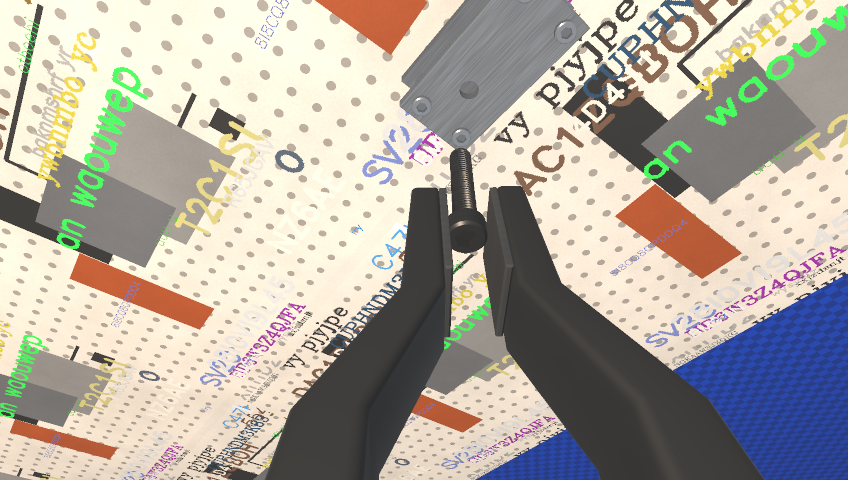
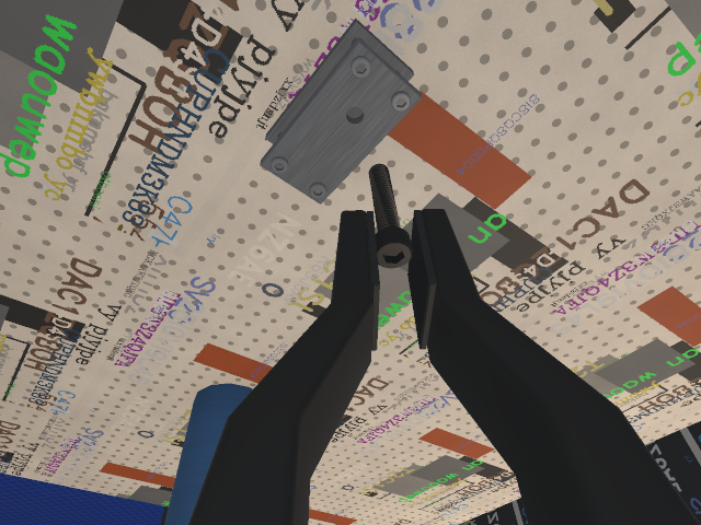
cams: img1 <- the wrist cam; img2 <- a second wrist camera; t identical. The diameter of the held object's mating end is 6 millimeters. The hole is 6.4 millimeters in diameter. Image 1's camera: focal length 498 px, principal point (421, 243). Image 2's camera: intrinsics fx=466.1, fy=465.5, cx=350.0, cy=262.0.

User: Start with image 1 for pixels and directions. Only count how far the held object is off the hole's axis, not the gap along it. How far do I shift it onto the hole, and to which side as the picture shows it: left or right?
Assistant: 5.4 mm to the right
